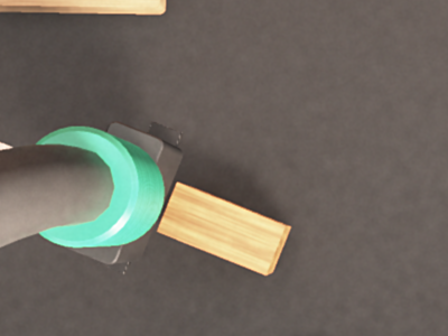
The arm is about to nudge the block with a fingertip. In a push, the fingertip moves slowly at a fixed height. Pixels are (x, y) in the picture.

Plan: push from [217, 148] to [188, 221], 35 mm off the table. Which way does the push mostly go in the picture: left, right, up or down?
down

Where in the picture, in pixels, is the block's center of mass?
[226, 228]

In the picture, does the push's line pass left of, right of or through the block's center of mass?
Left of it

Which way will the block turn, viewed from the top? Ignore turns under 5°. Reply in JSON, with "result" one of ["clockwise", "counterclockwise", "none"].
{"result": "counterclockwise"}
